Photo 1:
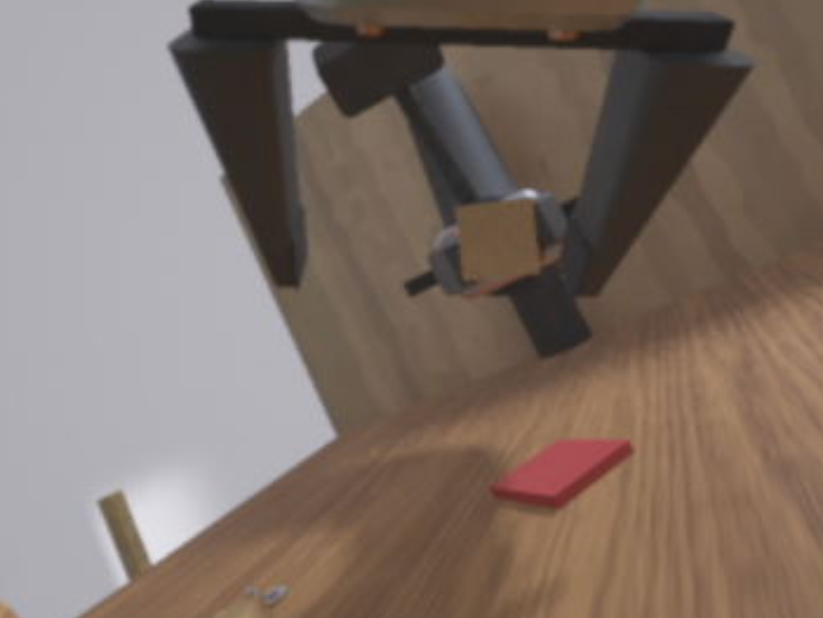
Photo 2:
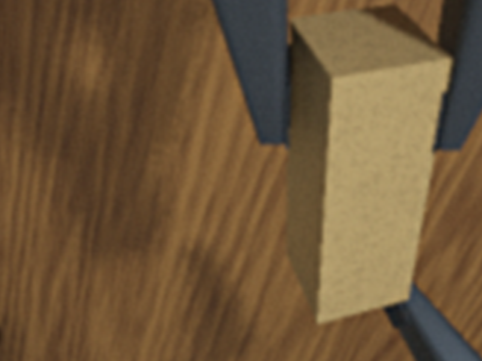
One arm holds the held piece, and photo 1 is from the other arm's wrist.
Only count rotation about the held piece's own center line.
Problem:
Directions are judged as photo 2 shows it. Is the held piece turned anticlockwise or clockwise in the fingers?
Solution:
Anticlockwise
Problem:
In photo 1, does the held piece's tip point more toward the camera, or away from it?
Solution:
Toward
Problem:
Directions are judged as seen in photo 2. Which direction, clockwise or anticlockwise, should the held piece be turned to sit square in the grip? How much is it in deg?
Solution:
20° clockwise
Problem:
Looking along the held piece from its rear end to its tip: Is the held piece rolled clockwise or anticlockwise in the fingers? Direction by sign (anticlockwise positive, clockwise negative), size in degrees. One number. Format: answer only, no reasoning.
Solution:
20
